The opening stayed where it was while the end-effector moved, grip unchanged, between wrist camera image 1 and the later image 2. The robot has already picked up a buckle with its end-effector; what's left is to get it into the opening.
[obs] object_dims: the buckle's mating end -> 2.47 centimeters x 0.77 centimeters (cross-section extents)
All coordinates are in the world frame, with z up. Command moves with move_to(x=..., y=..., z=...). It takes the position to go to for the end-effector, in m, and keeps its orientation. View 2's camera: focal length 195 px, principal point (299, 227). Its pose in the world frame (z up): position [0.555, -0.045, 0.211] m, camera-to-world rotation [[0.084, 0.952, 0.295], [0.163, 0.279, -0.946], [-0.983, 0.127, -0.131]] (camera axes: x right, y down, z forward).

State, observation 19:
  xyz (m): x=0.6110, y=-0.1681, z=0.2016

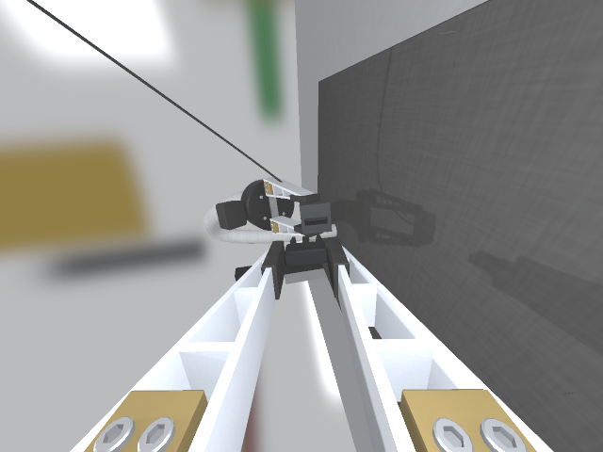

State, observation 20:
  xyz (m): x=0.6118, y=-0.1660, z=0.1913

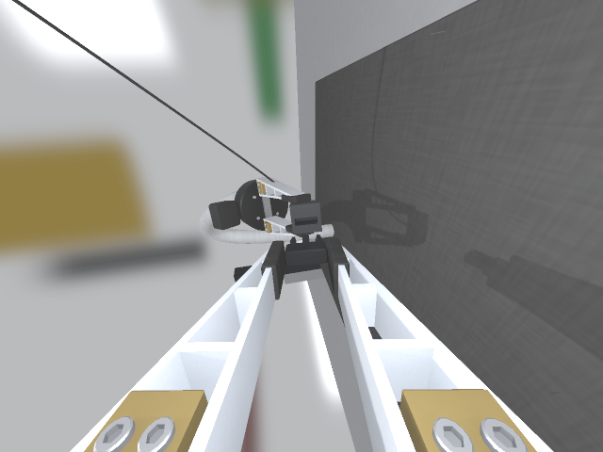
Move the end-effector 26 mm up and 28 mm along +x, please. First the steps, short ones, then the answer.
Now at x=0.6118, y=-0.1660, z=0.1913
Move by x=0.0280, y=0.0000, z=0.0260
x: 0.6118 + 0.0280 = 0.6398
y: -0.1660 + 0.0000 = -0.1660
z: 0.1913 + 0.0260 = 0.2173
Answer: move_to(x=0.6398, y=-0.1660, z=0.2173)

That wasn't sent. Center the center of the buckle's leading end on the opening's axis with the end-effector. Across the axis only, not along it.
move_to(x=0.6117, y=-0.1660, z=0.1913)
